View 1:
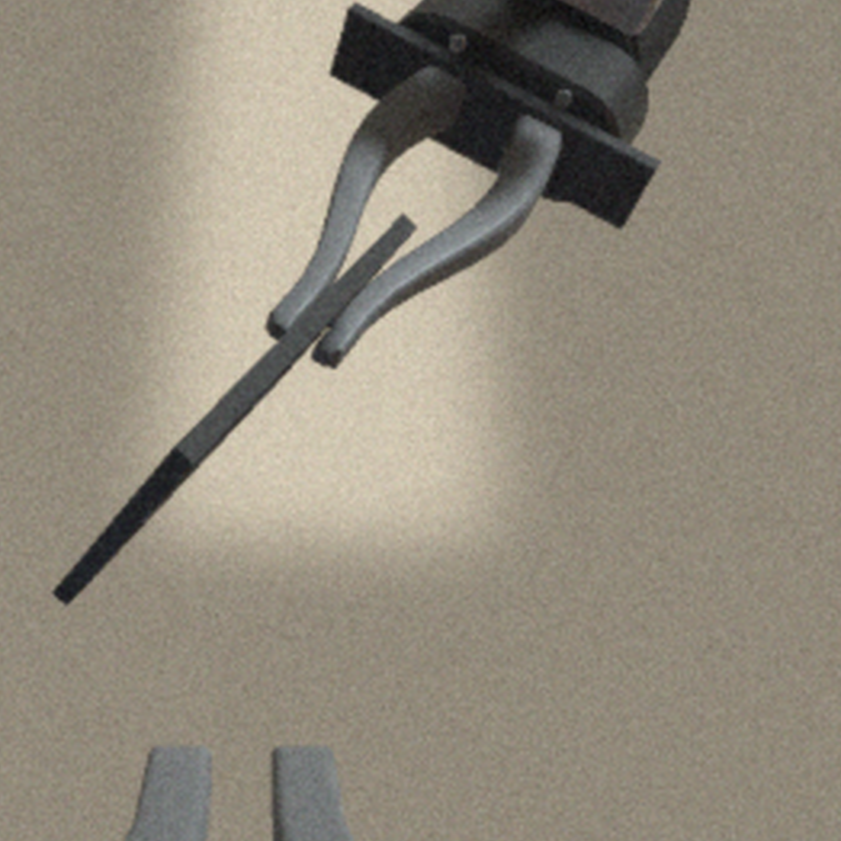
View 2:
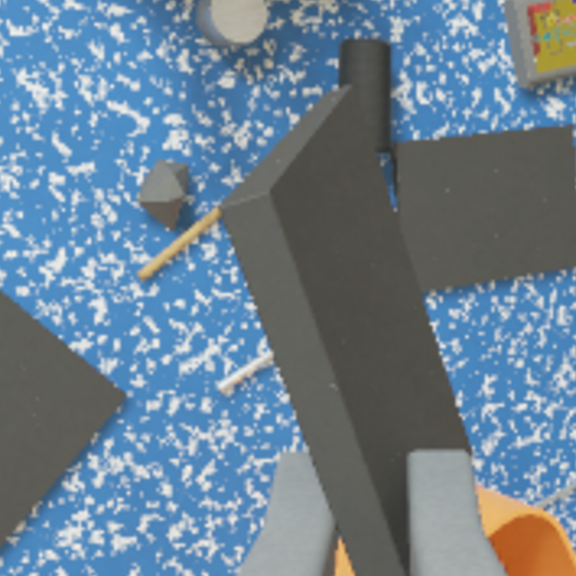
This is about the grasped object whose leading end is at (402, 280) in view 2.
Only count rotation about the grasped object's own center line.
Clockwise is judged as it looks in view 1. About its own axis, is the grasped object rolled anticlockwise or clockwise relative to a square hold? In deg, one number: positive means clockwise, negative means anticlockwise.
17.9

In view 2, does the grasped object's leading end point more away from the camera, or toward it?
away
